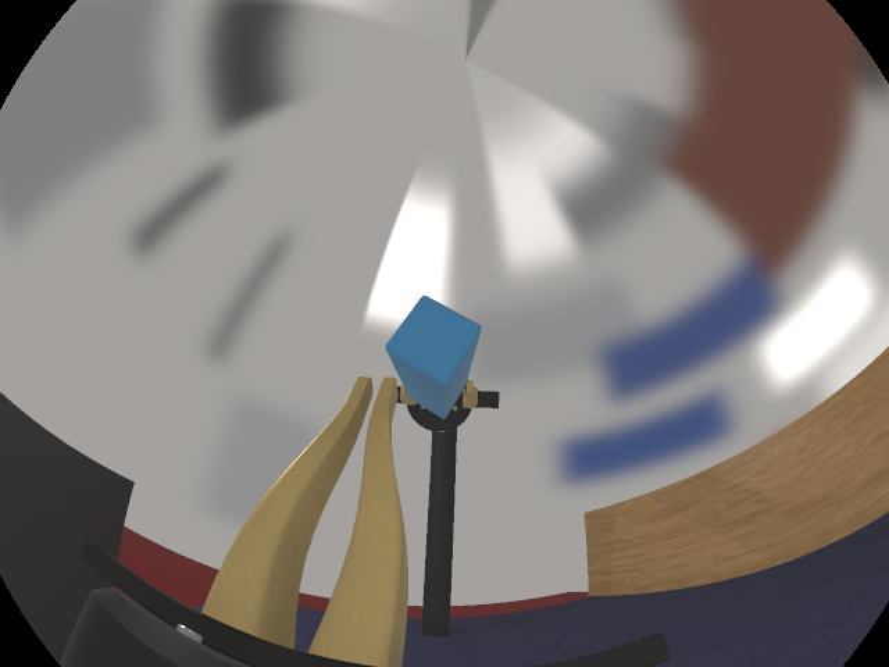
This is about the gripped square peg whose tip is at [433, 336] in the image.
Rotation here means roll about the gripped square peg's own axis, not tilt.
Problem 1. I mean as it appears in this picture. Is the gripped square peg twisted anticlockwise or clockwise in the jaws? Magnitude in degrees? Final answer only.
Clockwise, 28°

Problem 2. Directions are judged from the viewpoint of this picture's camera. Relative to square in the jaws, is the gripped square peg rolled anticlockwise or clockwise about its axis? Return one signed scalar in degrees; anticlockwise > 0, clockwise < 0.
-28

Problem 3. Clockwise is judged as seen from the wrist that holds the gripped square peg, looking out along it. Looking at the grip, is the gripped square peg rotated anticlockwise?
Yes

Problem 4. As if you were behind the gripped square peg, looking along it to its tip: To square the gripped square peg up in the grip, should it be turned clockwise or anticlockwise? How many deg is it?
Clockwise, 28°
